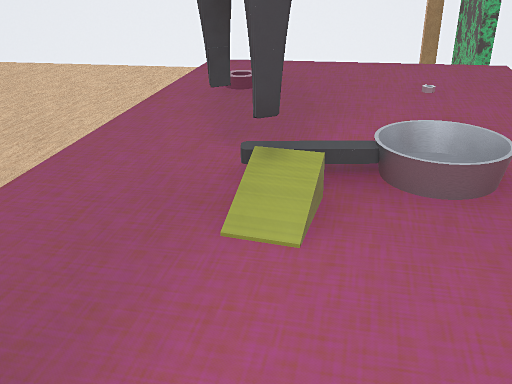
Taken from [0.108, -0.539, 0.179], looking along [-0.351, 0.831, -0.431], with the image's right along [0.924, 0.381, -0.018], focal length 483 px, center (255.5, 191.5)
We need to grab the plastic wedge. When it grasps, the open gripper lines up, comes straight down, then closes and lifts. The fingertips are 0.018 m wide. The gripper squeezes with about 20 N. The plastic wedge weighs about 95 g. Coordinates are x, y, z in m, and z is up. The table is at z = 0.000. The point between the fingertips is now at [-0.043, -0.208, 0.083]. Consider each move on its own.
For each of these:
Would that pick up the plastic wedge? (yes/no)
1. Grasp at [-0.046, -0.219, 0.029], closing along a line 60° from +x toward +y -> no
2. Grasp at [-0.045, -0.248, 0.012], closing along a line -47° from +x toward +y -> no
